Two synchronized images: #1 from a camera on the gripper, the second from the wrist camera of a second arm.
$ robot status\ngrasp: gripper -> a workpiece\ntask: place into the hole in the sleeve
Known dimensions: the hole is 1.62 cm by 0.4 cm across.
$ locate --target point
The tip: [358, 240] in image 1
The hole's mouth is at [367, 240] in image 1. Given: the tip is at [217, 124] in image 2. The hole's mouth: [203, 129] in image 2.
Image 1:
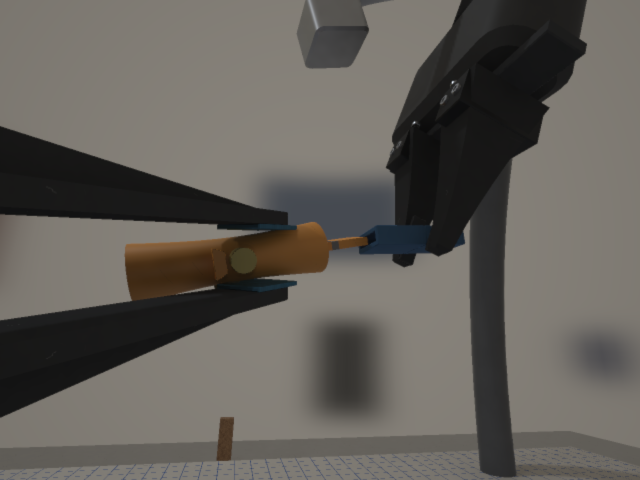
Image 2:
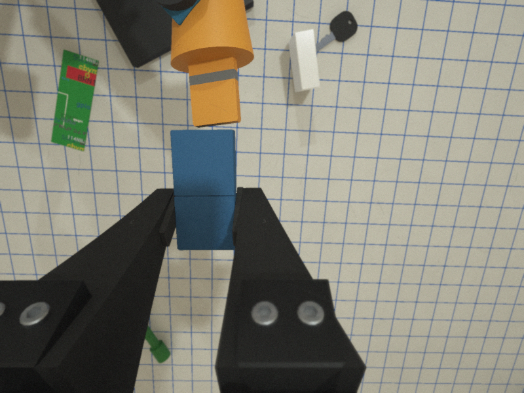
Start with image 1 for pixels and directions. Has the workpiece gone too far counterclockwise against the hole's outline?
No
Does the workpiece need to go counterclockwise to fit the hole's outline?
Yes
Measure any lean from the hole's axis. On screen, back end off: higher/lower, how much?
Lower, 7.3°
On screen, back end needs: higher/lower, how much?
Higher, 7.3°
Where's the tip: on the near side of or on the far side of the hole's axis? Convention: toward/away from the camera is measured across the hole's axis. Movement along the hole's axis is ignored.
far side
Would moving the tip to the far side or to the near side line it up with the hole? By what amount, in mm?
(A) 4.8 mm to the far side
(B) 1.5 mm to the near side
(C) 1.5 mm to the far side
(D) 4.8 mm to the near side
D
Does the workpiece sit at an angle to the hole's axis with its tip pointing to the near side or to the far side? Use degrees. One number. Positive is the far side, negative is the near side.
5.6
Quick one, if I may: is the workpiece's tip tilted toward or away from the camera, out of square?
Away
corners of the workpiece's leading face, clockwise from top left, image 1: [350, 237], [367, 236], [367, 244], [351, 244]
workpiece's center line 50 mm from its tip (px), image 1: [243, 257]
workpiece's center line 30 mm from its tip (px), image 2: [209, 31]
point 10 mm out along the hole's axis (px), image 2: [202, 98]
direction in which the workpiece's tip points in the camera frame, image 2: [0.07, 1.00, 0.03]
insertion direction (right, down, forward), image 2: [0.01, 0.98, 0.18]
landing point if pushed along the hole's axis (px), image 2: [217, 129]
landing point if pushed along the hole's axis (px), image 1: [362, 240]
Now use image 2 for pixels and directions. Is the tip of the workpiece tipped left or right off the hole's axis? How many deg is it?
right, 2.3°
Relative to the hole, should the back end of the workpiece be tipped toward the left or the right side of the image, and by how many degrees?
Toward the right side, 2.3 degrees
